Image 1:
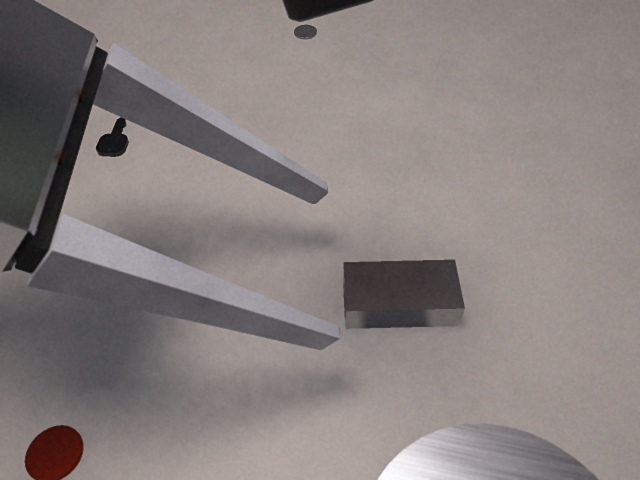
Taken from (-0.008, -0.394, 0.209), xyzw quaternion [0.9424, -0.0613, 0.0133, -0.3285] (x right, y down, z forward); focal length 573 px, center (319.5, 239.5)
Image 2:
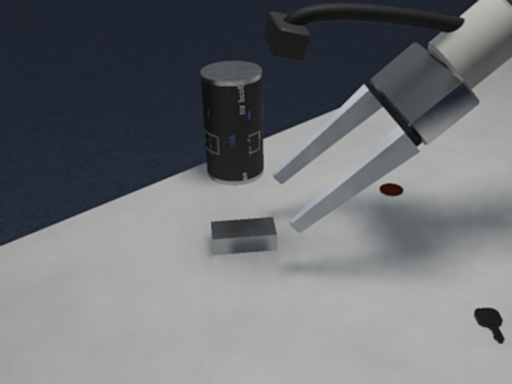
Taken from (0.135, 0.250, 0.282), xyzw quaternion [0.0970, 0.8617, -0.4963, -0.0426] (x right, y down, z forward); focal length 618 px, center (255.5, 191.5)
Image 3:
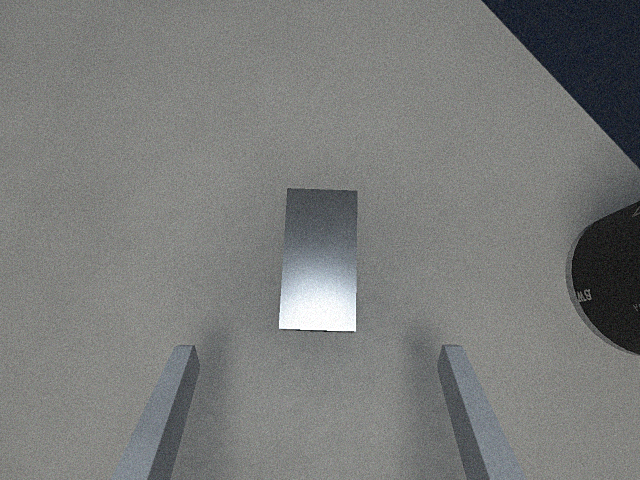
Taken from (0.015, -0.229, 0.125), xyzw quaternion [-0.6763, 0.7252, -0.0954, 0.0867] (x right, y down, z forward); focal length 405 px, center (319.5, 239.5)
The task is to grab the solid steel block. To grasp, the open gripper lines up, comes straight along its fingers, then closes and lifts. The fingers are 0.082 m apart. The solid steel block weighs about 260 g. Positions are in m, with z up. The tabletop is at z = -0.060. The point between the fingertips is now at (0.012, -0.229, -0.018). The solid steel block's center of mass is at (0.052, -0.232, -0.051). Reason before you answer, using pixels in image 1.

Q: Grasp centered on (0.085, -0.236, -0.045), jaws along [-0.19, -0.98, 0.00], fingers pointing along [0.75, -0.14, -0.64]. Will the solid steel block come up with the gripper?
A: Open fingertips: (473, 358) and (458, 227)
Their height above the table: 0.015 m
Way in: clear.
The fingers overlap it by 0.012 m from their tips.
Width at the pads: 0.031 m
Once gripped, the pads press on it head-on.
Weight: about 260 g
Center of mass: (400, 293)
The pads can hold that.
Answer: Yes.
